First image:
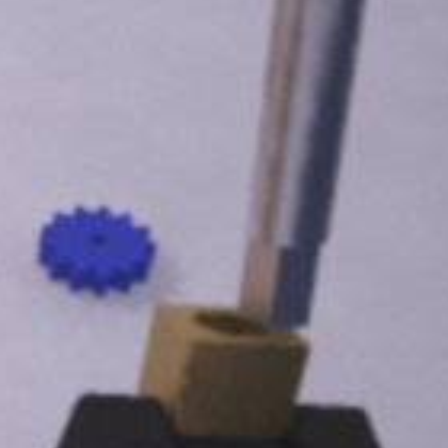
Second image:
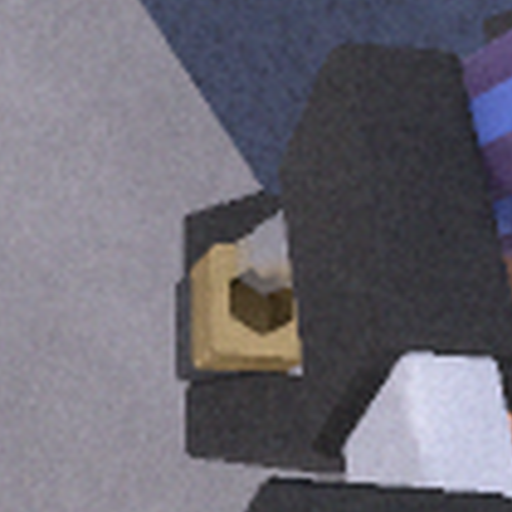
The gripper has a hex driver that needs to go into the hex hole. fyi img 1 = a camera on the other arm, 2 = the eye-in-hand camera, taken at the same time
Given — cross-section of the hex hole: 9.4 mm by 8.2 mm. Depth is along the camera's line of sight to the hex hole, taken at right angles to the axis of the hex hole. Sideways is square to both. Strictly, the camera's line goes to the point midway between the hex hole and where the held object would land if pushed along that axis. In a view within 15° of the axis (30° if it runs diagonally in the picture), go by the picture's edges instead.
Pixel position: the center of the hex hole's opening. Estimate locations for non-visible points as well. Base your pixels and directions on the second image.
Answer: x=261, y=300

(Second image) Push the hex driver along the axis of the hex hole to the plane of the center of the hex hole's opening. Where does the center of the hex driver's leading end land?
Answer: x=262, y=263

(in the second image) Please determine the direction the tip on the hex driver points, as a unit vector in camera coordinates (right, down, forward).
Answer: [-0.04, 0.26, 0.97]

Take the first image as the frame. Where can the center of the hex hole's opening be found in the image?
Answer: x=230, y=323

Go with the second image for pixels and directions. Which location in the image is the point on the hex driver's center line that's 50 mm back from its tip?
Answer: x=393, y=201

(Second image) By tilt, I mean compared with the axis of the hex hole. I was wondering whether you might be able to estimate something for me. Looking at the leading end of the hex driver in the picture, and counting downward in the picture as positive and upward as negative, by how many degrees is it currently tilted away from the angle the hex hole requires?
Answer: -6°

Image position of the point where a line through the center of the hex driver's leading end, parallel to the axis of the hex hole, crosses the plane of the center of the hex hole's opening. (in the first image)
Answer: x=272, y=326

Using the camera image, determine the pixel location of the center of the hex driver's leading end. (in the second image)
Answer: x=263, y=261

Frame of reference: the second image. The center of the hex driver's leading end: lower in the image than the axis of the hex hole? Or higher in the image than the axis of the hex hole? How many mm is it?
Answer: Higher, 4.9 mm

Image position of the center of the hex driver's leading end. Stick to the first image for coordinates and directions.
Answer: x=274, y=319

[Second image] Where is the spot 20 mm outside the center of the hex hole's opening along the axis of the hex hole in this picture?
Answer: x=304, y=265

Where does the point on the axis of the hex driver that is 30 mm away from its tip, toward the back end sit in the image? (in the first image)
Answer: x=312, y=52

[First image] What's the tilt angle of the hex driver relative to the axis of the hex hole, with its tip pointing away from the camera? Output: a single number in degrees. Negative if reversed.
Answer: 3

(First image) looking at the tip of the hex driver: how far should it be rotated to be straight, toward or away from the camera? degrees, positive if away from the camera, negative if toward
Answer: -3°
